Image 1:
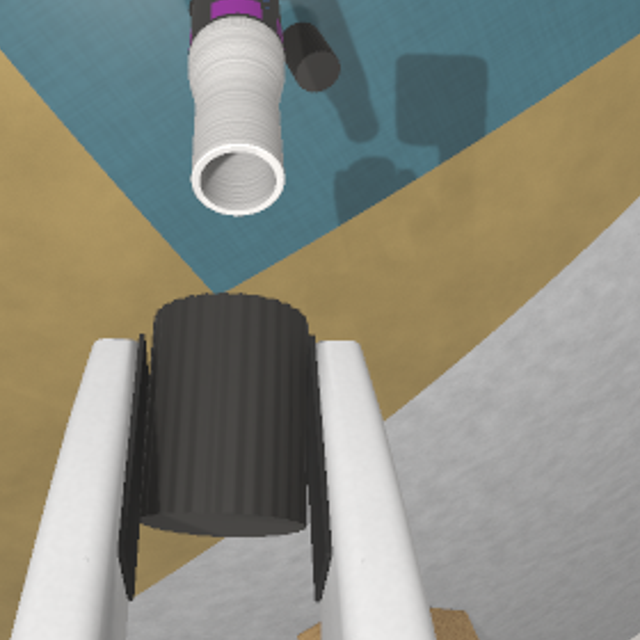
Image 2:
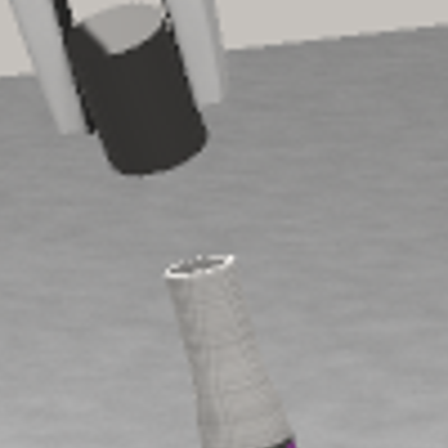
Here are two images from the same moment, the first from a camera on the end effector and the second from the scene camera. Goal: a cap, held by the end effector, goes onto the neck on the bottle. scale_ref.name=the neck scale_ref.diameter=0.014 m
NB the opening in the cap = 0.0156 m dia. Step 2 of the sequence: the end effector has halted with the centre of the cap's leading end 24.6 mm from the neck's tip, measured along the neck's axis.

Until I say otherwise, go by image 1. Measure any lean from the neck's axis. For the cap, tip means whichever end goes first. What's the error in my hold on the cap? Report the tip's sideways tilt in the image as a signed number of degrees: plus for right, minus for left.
2°

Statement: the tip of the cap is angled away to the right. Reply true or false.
true

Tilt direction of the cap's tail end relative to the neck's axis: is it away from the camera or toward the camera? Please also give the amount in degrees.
away, 19 degrees

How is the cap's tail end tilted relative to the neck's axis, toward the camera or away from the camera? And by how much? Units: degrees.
away, 19 degrees

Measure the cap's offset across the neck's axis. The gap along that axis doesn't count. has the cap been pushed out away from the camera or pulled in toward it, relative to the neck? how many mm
pushed out away from the camera, 4 mm

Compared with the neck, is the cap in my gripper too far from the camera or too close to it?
It's too far from the camera.
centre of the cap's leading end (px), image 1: (230, 323)
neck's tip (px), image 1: (238, 182)
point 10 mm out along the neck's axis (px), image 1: (238, 227)
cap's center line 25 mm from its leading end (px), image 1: (222, 512)
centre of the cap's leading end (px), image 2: (158, 147)
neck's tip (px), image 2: (199, 265)
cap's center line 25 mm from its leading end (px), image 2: (116, 38)
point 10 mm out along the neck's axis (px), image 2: (185, 215)
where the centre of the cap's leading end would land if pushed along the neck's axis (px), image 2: (191, 270)
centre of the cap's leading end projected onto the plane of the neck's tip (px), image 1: (231, 200)

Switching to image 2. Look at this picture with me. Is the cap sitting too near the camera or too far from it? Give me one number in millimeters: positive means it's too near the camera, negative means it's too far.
+3 mm

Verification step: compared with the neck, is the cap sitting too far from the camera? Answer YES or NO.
NO
